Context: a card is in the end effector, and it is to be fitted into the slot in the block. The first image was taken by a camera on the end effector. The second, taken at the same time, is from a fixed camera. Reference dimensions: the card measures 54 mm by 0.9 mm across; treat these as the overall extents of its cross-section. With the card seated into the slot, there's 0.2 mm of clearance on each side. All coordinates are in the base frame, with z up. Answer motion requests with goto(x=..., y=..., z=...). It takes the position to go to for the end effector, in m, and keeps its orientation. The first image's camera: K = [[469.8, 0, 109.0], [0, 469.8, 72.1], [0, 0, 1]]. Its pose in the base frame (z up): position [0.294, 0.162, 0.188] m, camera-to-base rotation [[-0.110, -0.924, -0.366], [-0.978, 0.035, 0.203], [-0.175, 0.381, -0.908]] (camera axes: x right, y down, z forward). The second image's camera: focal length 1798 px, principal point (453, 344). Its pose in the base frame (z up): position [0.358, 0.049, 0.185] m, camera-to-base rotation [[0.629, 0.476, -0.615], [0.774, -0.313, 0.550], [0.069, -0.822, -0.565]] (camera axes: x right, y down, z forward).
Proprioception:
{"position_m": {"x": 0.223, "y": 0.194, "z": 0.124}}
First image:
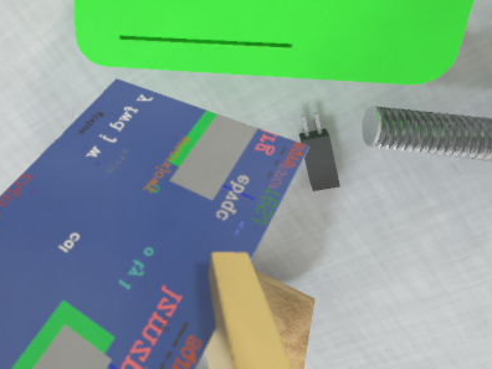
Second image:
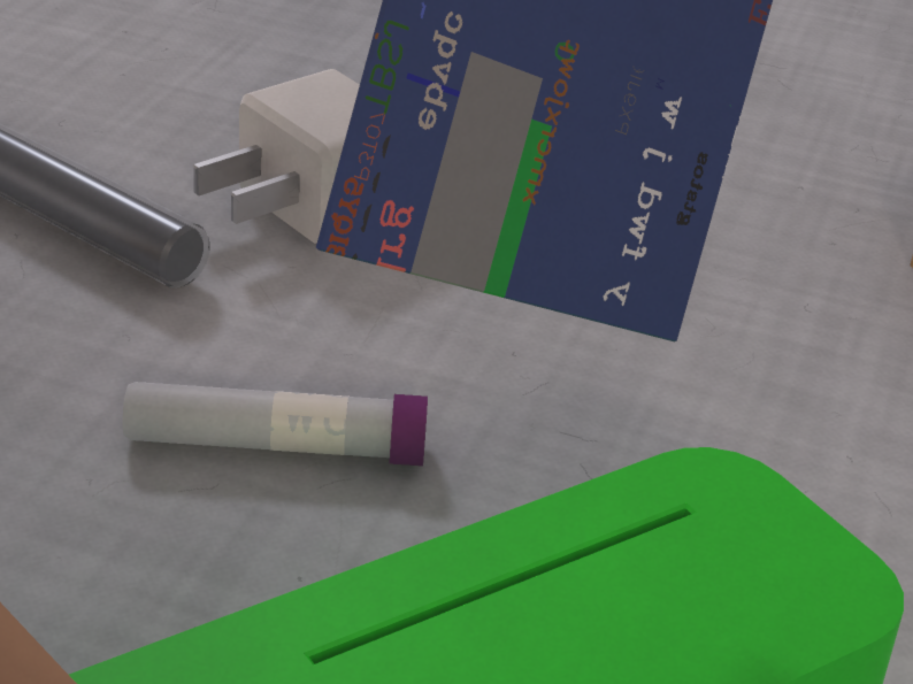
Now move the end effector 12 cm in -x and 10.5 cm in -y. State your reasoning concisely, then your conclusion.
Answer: Now at {"x": 0.223, "y": 0.194, "z": 0.124}
Move by {"x": -0.120, "y": -0.105, "z": 0.000}
x: 0.223 - 0.120 = 0.103
y: 0.194 - 0.105 = 0.089
z: 0.124 + 0.000 = 0.124
Answer: goto(x=0.103, y=0.089, z=0.124)
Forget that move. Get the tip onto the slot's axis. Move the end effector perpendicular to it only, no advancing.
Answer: goto(x=0.229, y=0.193, z=0.124)
